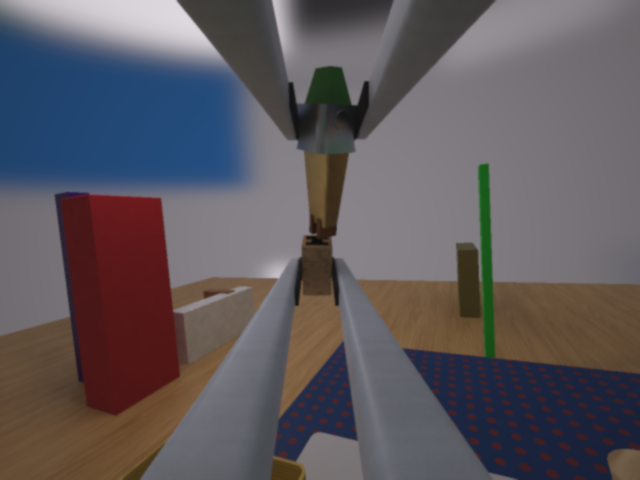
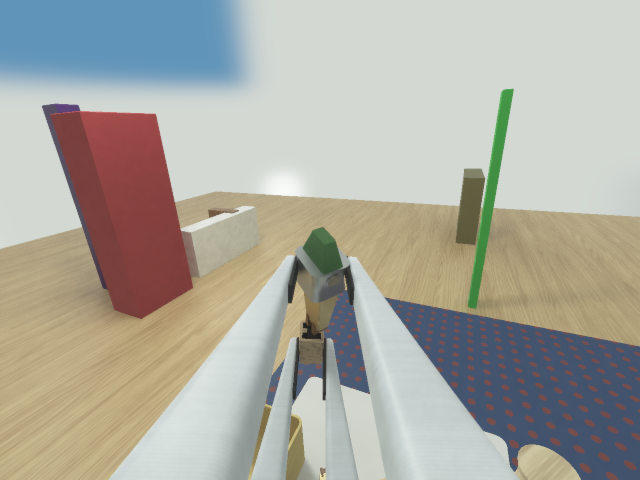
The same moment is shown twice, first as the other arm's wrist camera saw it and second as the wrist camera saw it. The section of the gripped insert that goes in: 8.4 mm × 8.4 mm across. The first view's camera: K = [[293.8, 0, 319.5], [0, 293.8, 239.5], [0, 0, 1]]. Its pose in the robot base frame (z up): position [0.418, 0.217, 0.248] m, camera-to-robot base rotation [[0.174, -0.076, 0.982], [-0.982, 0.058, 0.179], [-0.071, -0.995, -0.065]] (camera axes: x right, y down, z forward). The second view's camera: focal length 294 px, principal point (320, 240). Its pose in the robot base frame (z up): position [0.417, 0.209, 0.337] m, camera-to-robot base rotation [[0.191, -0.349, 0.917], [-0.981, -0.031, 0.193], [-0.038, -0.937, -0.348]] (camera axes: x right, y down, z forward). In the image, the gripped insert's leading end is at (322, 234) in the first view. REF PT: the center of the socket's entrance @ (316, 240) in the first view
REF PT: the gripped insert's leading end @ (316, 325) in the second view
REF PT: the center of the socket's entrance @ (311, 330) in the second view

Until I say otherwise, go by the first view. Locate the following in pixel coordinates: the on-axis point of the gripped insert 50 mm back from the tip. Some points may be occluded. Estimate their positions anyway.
(327, 104)
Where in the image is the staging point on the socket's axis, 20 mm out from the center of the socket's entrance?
(317, 194)
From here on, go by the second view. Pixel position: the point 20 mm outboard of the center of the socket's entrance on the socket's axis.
(312, 307)
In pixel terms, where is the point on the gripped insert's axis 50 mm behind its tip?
(322, 256)
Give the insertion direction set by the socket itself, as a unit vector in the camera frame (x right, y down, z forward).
[-0.03, 0.76, 0.66]
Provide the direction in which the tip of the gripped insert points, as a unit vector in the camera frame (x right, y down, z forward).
[-0.05, 0.75, 0.65]
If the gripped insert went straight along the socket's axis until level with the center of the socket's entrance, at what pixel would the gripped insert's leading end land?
(316, 328)
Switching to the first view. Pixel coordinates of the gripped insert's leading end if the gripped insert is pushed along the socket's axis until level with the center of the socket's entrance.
(322, 239)
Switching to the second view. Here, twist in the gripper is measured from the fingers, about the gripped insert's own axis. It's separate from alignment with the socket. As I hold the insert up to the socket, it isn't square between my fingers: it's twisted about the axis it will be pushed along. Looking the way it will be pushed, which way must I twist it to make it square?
Clockwise
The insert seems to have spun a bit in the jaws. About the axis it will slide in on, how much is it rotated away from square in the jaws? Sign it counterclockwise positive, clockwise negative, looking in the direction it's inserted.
31°
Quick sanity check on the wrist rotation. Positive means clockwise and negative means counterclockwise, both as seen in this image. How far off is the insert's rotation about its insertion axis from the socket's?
-31°
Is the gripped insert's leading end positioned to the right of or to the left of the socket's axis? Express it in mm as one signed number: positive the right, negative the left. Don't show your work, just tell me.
2
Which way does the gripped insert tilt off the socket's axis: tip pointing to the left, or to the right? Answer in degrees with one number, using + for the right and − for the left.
-1
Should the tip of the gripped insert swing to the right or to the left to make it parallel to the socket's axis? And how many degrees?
right, 1°
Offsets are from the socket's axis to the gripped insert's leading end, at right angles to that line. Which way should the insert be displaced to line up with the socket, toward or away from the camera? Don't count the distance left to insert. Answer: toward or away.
toward
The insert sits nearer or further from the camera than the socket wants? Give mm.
Further, 1 mm.
